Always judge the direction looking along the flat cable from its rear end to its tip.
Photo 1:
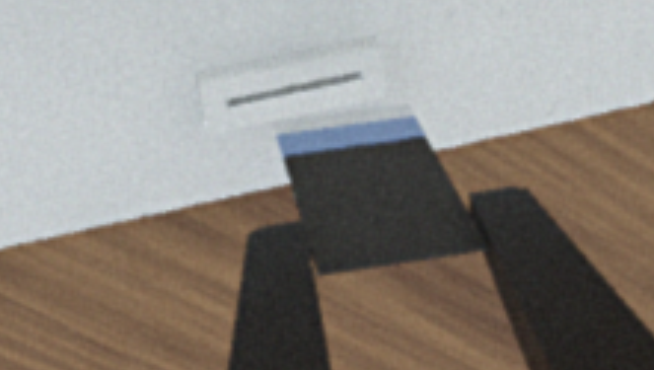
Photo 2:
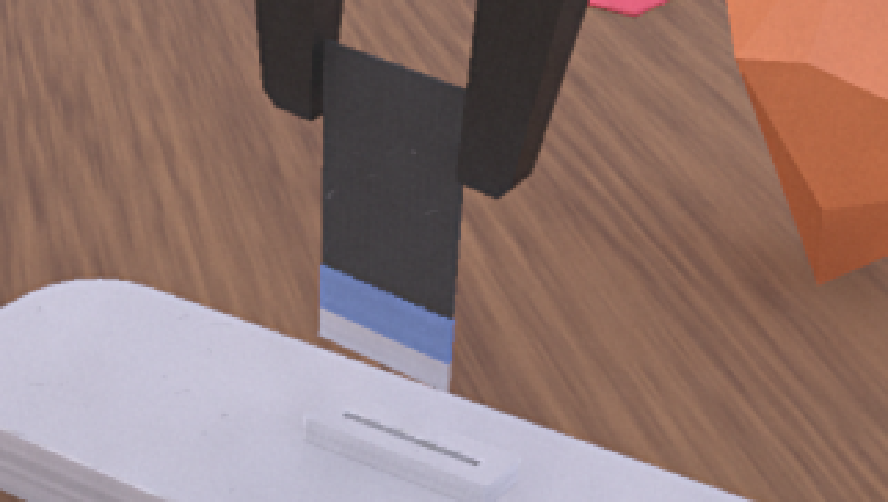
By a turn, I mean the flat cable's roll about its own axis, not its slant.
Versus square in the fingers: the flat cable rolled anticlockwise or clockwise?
clockwise
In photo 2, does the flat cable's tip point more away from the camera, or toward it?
away
